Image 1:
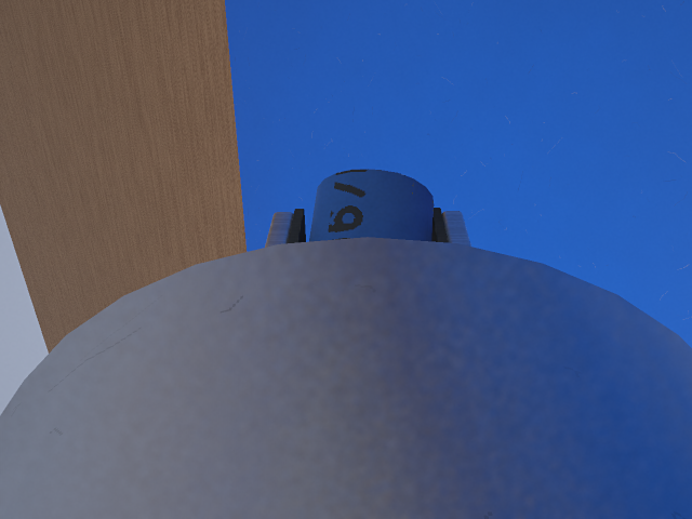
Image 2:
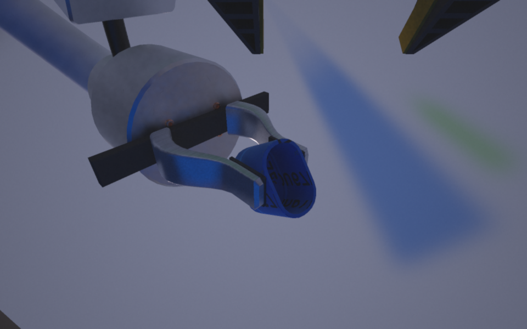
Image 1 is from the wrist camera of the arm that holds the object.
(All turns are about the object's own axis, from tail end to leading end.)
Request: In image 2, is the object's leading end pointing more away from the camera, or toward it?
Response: Toward
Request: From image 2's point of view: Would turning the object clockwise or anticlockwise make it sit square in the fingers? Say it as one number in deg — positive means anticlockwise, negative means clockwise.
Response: 0
